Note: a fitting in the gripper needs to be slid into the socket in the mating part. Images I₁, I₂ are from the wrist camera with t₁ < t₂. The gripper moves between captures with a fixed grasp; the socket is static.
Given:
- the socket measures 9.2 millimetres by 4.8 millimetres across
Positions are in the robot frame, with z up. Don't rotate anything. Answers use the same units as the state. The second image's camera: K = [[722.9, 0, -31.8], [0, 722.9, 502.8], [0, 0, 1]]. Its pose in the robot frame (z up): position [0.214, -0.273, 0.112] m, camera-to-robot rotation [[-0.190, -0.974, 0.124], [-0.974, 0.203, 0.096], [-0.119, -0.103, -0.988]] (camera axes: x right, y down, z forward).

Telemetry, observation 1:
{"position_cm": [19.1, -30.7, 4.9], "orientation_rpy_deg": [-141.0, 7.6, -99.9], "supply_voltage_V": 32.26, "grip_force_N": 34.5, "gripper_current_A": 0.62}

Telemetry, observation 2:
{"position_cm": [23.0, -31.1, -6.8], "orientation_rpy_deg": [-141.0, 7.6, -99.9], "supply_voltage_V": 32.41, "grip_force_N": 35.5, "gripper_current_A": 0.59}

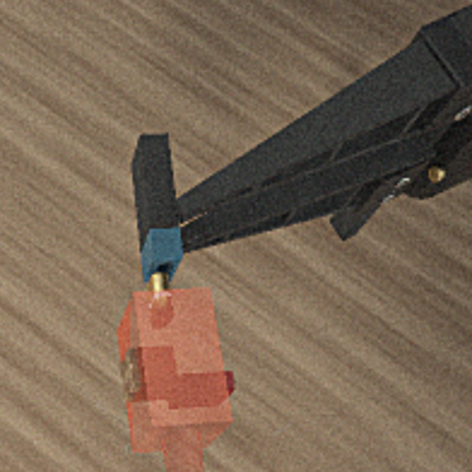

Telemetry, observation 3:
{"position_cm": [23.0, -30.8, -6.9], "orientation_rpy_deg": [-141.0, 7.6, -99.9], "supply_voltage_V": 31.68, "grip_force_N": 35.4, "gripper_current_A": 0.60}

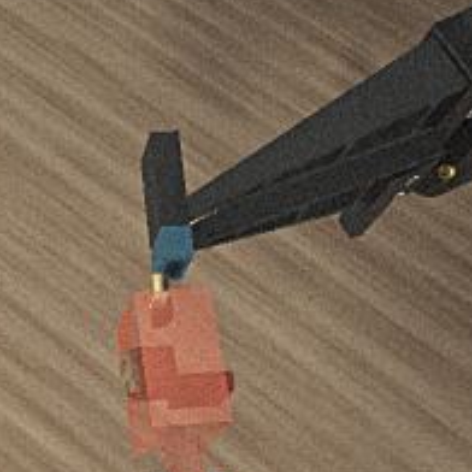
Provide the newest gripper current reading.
0.60 A
